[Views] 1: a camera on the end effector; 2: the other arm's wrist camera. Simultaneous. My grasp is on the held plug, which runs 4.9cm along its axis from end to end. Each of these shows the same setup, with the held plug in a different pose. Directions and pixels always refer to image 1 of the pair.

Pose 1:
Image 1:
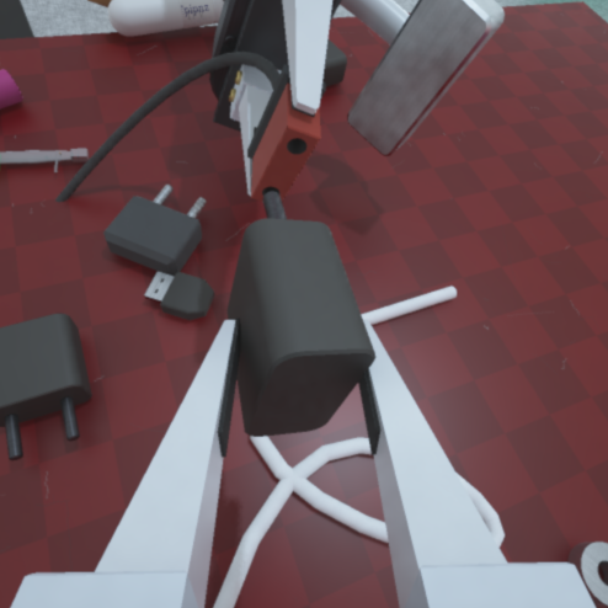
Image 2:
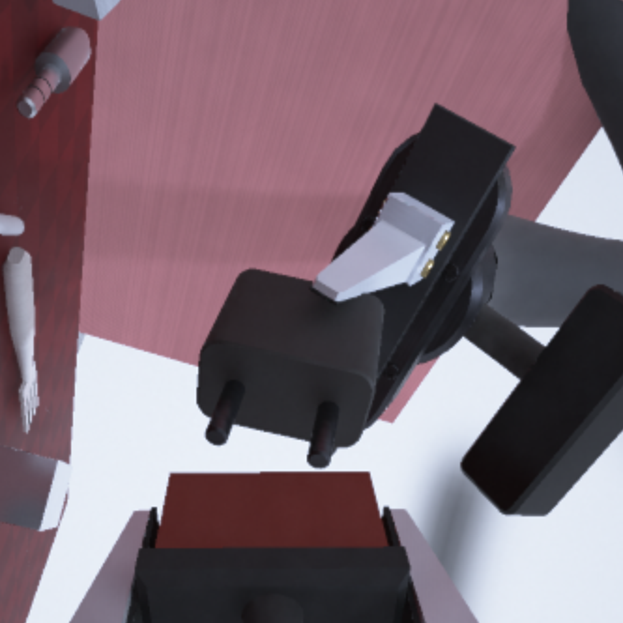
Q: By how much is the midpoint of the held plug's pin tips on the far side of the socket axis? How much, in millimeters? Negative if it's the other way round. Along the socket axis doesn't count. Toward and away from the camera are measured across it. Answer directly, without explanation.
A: -1.8

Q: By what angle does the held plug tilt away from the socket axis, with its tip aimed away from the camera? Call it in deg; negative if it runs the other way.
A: 8

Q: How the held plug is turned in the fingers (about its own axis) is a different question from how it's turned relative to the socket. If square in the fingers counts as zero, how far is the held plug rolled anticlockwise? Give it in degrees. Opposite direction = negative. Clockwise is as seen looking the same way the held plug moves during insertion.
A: -15

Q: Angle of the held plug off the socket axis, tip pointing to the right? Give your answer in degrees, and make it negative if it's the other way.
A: -11
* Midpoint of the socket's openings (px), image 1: (283, 171)
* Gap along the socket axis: 22.0 mm

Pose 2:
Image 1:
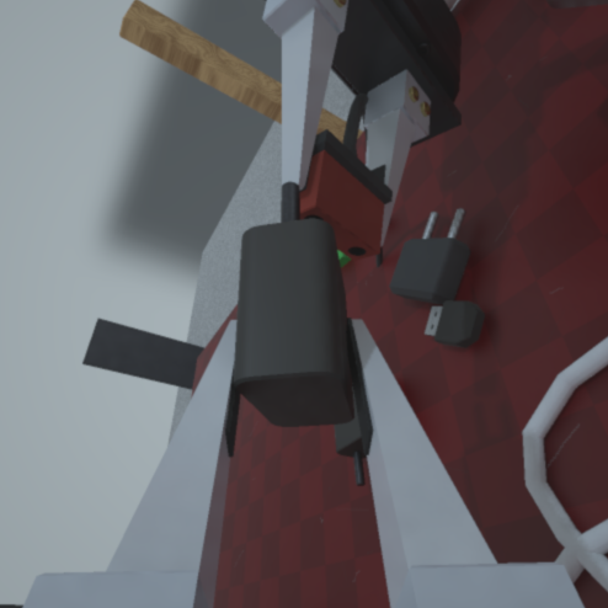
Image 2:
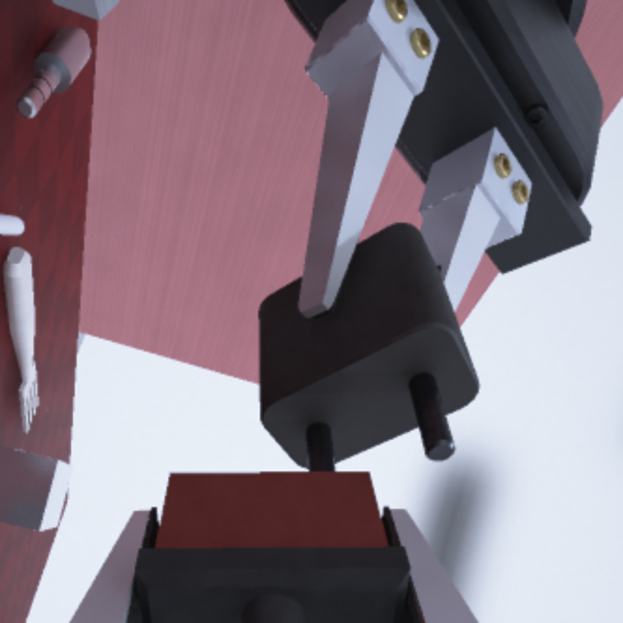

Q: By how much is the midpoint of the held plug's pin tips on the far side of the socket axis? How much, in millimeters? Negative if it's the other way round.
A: -12.7

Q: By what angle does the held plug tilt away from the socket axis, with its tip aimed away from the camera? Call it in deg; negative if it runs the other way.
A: 9

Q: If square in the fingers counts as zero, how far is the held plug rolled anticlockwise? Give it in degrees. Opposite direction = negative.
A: 12

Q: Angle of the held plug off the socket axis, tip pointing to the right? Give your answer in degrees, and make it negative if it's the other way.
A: -9
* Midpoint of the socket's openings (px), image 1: (336, 236)
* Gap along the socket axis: 2.6 mm

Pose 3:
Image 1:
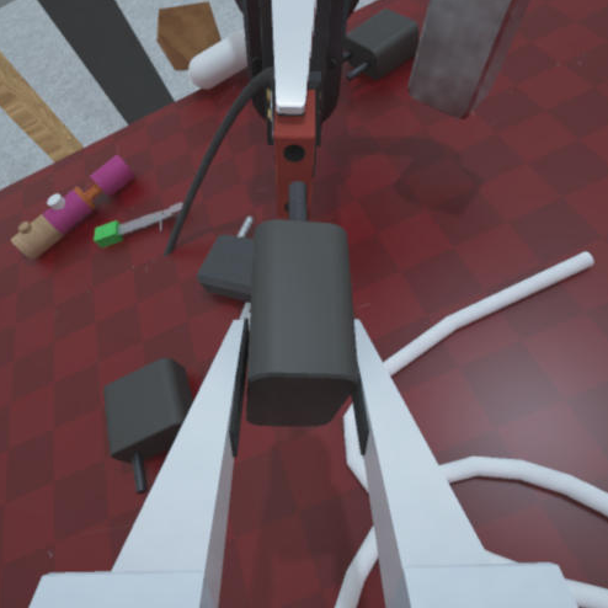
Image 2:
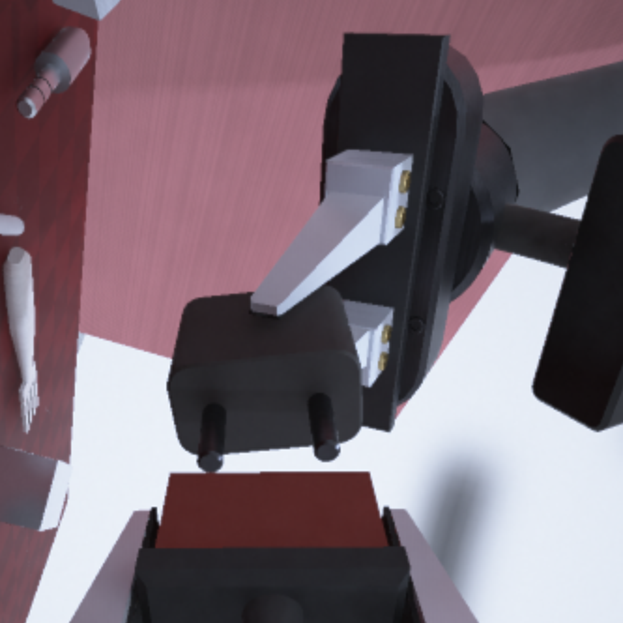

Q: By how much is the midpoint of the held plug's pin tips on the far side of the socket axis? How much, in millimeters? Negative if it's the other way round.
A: 0.0

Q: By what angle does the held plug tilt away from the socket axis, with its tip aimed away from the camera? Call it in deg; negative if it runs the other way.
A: 0

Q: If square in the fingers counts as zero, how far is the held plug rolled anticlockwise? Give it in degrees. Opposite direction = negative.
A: -6

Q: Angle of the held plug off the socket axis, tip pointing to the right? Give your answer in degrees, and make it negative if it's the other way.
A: -2
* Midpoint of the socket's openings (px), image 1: (294, 182)
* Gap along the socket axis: 10.7 mm

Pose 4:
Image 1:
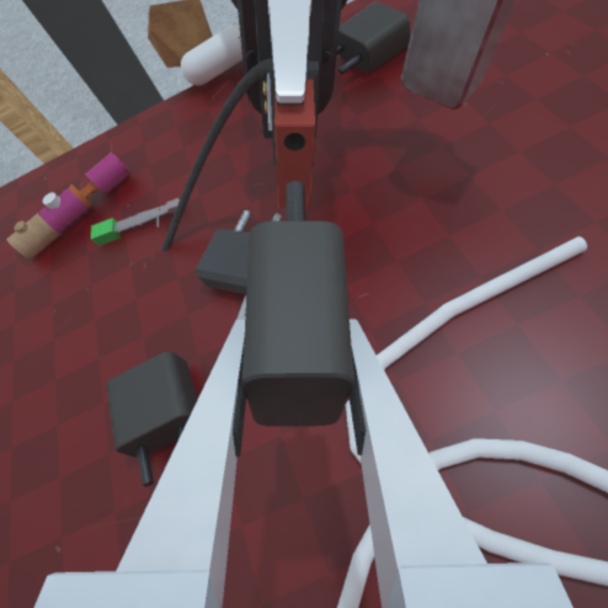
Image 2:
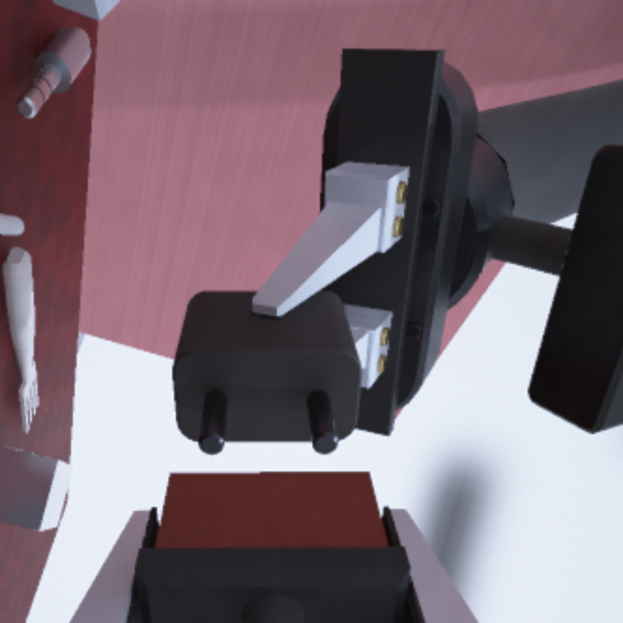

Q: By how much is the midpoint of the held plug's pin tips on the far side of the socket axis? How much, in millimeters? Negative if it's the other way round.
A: 0.0

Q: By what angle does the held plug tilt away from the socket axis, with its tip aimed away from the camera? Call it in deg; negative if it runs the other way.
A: 0

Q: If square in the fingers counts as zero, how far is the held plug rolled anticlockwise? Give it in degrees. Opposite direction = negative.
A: 0

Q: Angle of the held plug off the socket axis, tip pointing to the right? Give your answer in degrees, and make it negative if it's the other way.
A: 0
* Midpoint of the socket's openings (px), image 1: (294, 171)
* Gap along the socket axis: 14.7 mm
